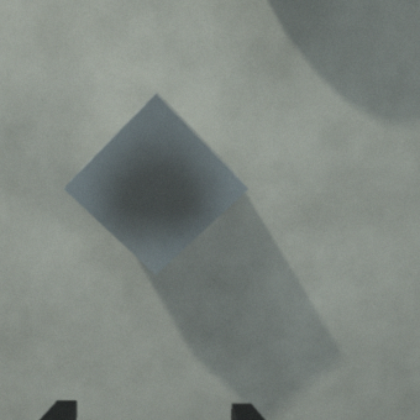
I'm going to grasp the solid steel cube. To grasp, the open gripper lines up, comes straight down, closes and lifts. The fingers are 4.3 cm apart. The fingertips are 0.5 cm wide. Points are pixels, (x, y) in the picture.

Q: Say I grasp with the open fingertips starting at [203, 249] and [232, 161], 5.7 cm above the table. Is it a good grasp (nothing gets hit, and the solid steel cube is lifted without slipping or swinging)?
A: No
